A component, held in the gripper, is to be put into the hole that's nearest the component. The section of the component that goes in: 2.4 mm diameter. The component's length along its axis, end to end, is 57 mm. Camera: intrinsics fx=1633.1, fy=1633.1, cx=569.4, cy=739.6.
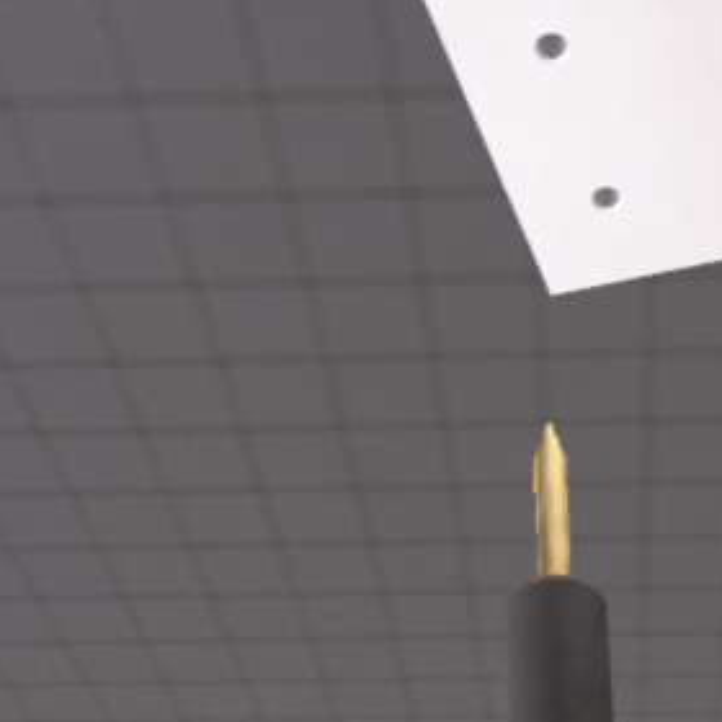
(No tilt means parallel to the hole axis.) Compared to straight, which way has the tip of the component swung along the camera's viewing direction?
Away from the camera
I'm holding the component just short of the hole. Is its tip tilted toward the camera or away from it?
Away from the camera.
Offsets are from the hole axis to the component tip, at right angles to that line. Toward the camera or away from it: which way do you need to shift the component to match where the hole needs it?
Toward
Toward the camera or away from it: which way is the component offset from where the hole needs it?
Away
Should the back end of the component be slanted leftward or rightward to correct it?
It should be slanted leftward.
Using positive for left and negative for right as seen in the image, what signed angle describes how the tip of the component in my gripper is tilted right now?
2°
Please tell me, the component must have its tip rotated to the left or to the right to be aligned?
To the right.
